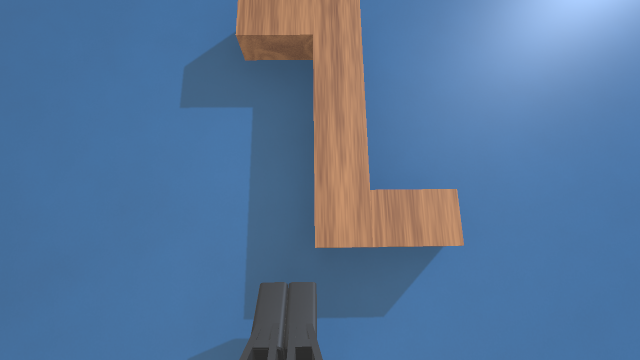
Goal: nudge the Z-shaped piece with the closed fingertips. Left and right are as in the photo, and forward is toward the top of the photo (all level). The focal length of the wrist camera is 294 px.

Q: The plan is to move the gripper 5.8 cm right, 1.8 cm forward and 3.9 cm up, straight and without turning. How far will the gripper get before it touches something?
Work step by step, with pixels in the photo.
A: Path of the gripper's tip: (289, 295) to (499, 244)
Height above the table: 1.4 cm to 5.3 cm
Nothing is in the way.
Answer: All the way

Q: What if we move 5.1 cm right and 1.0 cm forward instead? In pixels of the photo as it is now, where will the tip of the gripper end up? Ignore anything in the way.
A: (422, 267)

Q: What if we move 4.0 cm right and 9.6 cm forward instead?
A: (381, 71)

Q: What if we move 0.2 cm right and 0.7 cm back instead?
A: (293, 315)

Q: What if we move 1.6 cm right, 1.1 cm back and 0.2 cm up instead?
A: (332, 328)

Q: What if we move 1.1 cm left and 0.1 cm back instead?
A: (261, 298)
